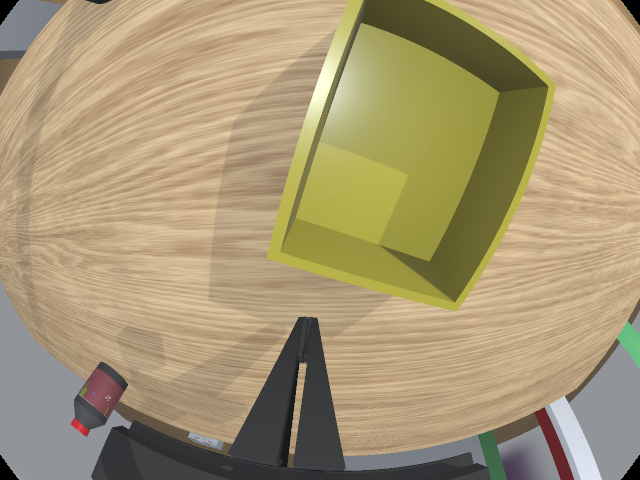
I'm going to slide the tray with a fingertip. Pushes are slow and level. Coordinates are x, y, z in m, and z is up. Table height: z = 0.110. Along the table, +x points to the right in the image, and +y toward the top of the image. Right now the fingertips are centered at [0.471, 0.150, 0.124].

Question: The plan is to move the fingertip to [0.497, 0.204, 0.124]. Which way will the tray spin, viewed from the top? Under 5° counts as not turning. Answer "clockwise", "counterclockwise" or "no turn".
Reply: no turn

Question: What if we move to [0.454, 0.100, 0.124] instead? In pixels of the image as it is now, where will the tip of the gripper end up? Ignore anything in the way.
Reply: [285, 370]

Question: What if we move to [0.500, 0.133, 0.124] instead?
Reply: [359, 342]

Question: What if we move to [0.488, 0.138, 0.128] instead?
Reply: [339, 341]

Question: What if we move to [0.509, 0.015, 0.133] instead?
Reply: [355, 428]

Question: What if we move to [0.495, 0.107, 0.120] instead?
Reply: [347, 363]
